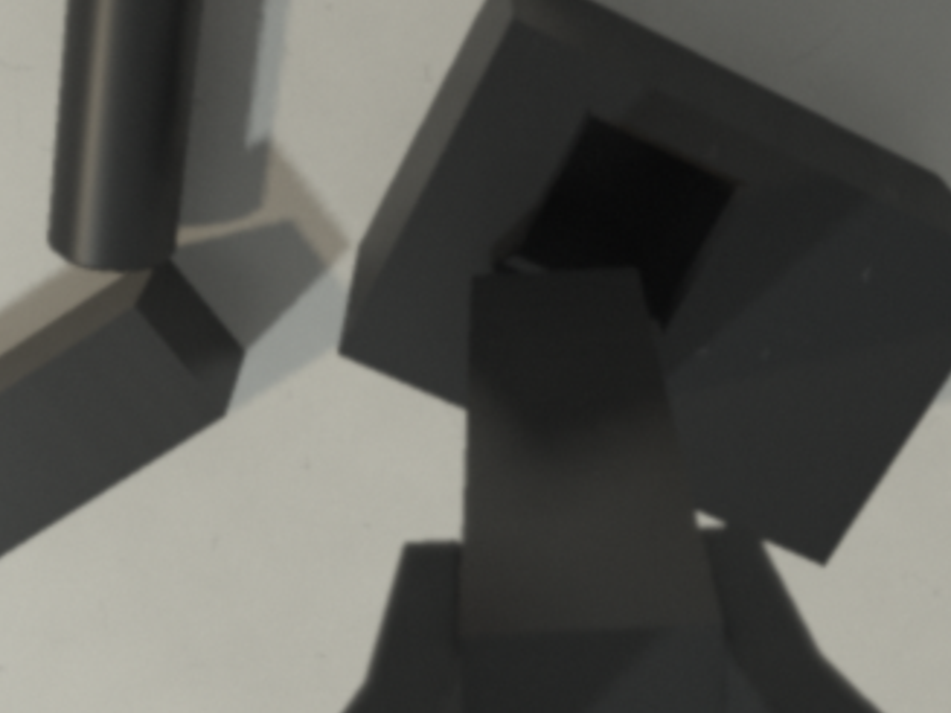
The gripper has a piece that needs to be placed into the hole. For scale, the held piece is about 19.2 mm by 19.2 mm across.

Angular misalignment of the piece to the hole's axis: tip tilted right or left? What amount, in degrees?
0°

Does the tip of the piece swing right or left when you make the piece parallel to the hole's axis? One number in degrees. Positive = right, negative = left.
0

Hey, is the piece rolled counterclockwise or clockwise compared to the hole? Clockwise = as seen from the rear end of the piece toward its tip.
counterclockwise

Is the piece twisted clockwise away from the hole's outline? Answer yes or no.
No

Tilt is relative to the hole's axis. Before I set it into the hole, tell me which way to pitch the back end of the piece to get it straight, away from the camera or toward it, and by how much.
Away from the camera by 2°

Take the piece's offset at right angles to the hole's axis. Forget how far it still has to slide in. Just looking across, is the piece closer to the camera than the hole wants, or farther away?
farther away

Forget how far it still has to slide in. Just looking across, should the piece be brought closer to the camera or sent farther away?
closer

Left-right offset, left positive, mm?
10.6 mm

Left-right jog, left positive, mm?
-10.6 mm

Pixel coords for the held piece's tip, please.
x=556, y=347

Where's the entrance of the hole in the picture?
x=626, y=224

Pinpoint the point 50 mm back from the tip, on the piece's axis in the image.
x=579, y=585

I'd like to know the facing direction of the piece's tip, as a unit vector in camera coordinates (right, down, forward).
[-0.04, -0.31, 0.95]

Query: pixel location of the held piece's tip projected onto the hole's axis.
x=629, y=232

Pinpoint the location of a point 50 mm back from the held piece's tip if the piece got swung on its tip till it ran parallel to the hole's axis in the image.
x=584, y=597

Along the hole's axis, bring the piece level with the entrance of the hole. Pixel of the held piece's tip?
x=555, y=337

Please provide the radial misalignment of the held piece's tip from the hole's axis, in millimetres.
16.6 mm
